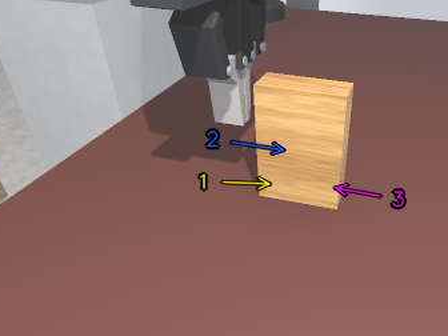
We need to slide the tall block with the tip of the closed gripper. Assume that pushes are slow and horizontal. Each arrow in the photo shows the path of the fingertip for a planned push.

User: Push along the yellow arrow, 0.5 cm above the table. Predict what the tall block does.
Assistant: It slides along with almost no turn.
